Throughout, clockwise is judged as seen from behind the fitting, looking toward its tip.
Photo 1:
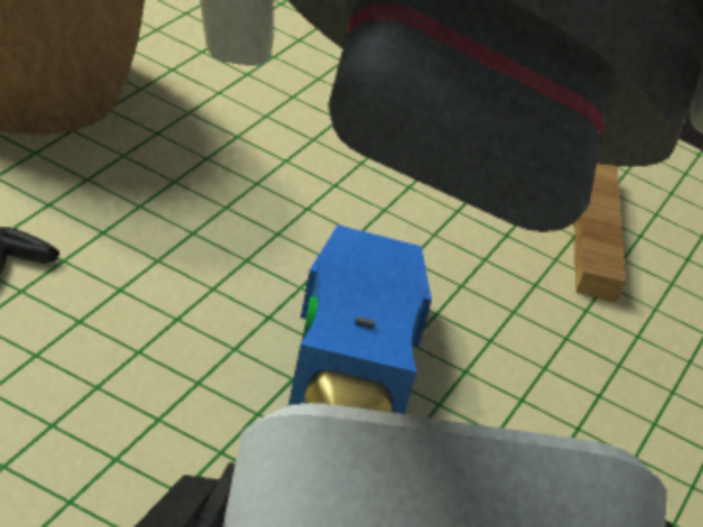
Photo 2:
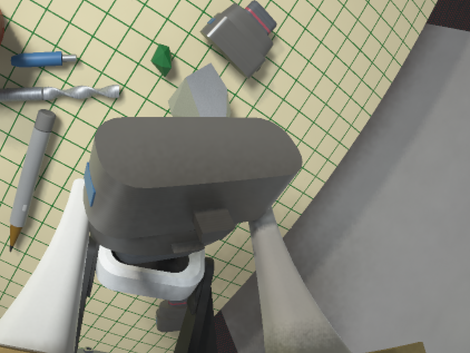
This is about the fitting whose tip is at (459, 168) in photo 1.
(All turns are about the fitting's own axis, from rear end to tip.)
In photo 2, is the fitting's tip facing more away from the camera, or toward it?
Away
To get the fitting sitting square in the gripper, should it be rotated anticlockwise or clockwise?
Clockwise
